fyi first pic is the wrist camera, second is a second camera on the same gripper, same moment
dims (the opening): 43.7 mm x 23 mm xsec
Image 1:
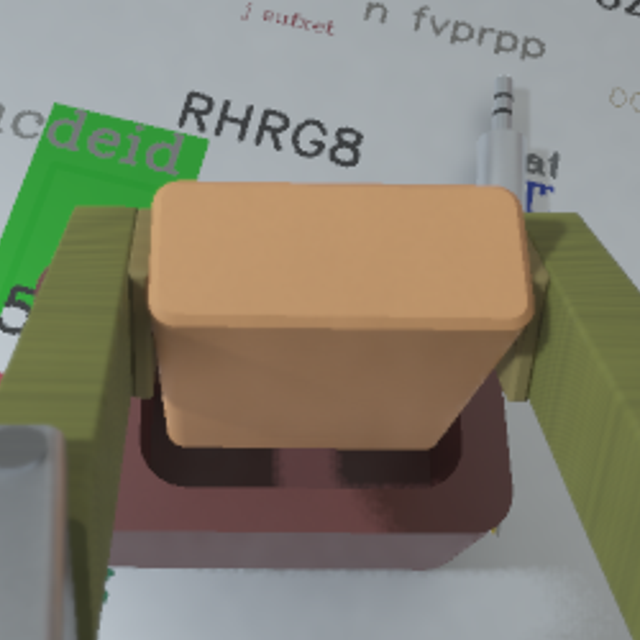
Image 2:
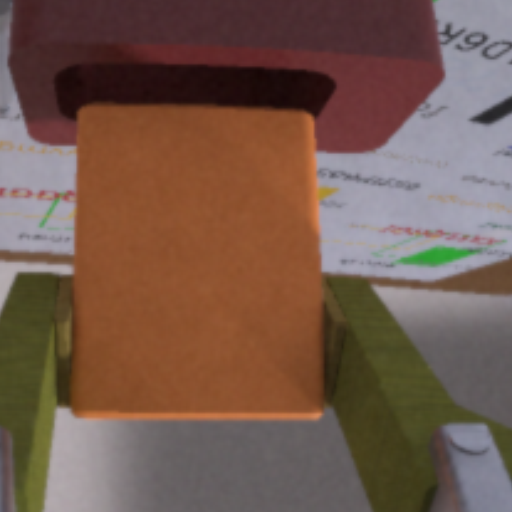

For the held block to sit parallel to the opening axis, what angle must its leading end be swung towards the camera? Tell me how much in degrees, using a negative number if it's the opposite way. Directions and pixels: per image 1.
0

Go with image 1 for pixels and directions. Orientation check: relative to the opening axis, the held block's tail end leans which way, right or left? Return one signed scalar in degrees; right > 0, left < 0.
0
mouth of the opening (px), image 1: (300,404)
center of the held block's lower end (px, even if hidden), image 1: (302,394)
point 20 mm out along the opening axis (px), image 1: (312,357)
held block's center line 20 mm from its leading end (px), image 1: (316,343)
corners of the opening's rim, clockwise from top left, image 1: (144,323), (452,327), (466,489), (137,486)
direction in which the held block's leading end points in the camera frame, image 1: [-0.02, 0.41, 0.91]
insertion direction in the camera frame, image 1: [-0.01, 0.41, 0.91]
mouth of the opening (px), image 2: (193,97)
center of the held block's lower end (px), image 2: (194,122)
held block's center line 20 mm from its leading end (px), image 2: (195,245)
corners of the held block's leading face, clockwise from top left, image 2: (83,102), (309,110), (290,141), (86,136)
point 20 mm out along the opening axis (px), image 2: (196,217)
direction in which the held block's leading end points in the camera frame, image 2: [0.01, -0.99, 0.15]
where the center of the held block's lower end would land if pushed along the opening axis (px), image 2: (193,98)
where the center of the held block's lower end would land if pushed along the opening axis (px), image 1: (300,403)

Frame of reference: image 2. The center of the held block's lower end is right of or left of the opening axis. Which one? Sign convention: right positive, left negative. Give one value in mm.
0

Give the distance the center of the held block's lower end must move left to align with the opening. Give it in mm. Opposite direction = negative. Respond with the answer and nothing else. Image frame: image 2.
0
